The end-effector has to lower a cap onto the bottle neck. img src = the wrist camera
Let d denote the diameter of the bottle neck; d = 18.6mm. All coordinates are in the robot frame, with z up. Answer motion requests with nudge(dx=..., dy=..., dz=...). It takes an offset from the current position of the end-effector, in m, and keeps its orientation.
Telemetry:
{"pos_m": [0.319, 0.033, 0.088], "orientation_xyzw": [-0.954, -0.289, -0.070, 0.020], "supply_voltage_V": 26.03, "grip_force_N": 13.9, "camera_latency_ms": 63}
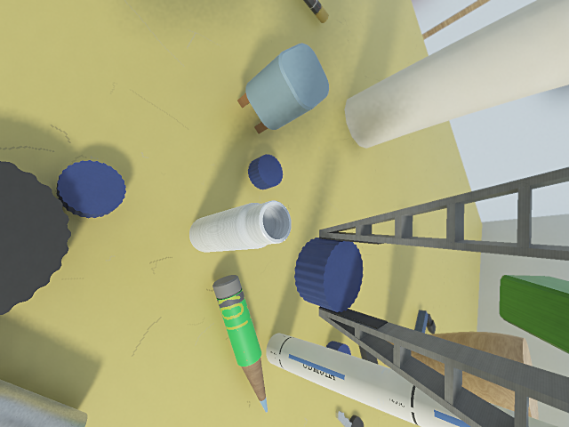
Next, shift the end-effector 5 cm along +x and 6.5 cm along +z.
nudge(dx=0.050, dy=0.000, dz=0.065)
